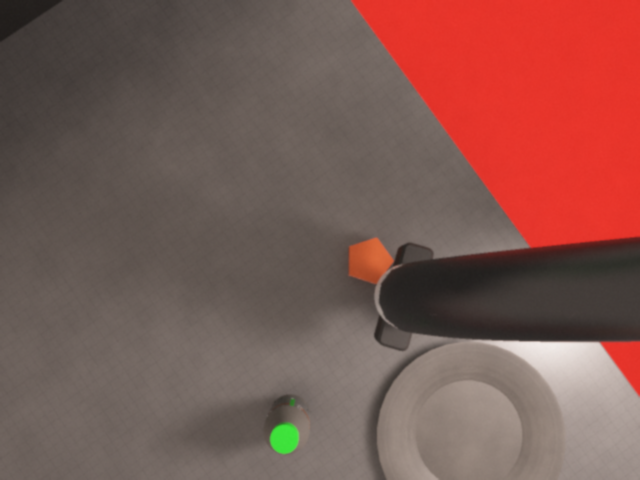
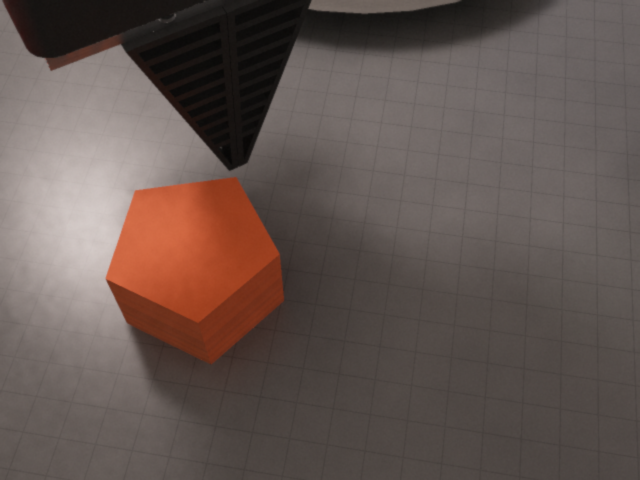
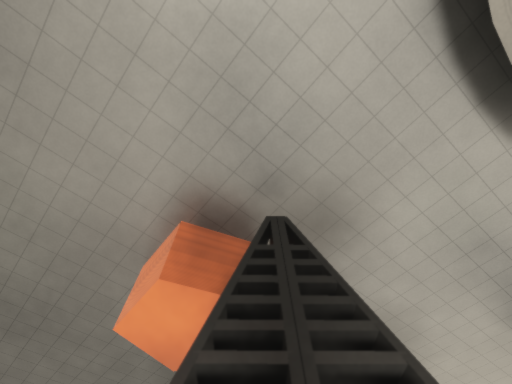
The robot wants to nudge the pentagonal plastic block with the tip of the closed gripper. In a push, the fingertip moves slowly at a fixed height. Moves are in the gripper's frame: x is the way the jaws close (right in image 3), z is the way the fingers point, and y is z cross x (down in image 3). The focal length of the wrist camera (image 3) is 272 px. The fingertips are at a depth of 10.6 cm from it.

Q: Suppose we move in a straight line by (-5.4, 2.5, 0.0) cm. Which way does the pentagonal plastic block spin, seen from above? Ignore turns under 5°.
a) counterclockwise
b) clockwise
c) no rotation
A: a

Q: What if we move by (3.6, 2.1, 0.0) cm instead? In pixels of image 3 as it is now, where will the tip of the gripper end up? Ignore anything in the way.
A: (355, 265)

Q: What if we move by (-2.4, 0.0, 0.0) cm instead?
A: (212, 224)

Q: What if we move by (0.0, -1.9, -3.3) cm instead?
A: (290, 242)

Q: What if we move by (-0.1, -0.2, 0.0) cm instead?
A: (272, 220)

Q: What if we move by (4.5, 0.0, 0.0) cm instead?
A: (390, 226)
